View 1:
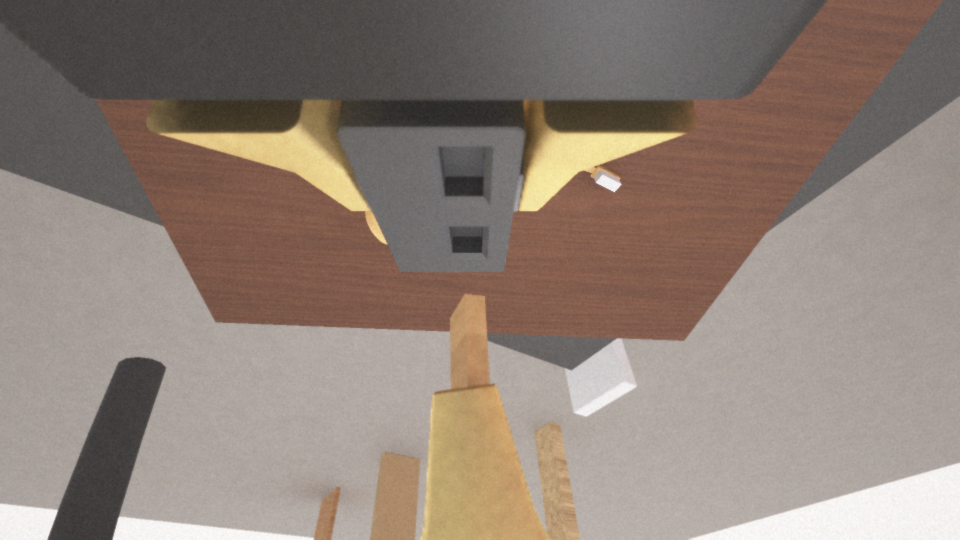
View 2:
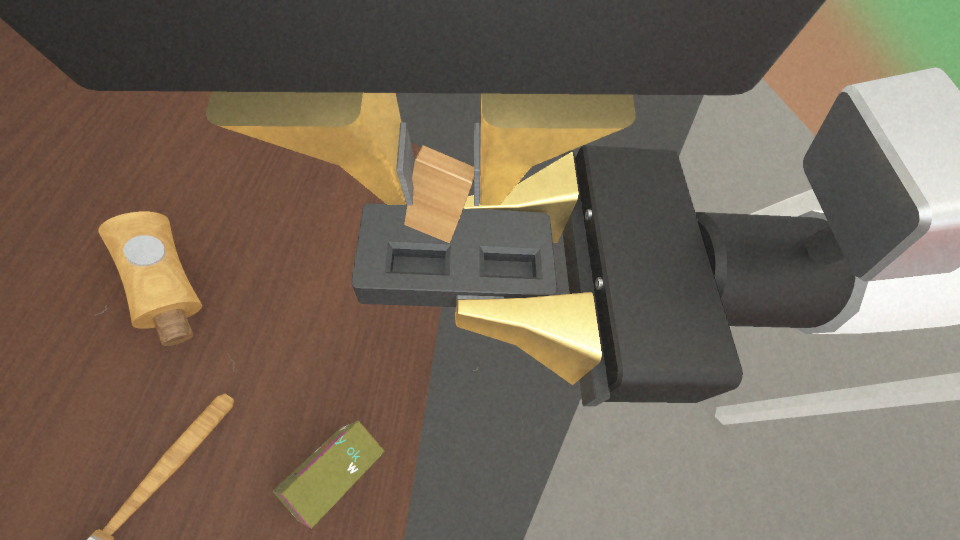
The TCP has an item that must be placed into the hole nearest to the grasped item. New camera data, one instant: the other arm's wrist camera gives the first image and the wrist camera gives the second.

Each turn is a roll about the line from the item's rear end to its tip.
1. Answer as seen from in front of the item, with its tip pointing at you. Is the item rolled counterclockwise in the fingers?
Yes
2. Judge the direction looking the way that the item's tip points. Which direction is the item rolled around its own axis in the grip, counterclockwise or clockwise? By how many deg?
Clockwise, 17.6°
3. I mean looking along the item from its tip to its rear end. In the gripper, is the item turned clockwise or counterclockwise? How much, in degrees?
Counterclockwise, 17.6°
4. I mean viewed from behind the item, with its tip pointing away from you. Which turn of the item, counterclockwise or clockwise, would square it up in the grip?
Counterclockwise
